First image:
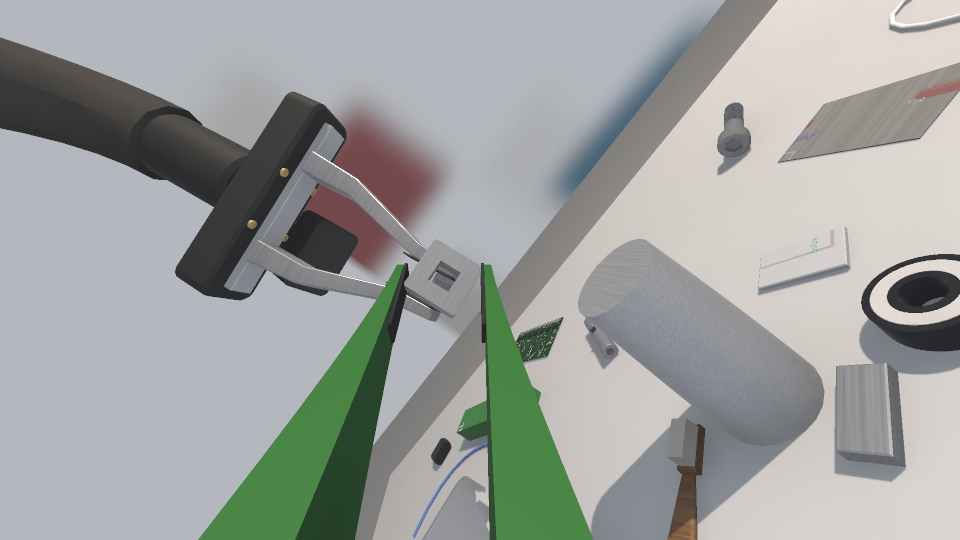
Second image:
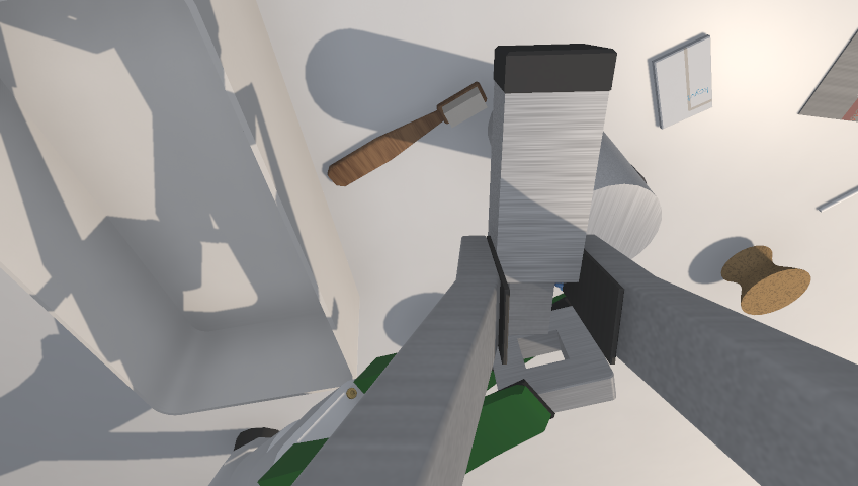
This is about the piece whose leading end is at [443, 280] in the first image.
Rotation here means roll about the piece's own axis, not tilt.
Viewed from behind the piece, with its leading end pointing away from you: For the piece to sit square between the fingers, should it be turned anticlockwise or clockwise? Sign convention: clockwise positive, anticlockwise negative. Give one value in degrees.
-30.3
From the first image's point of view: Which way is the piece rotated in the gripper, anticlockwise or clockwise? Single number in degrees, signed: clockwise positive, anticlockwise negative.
30.3
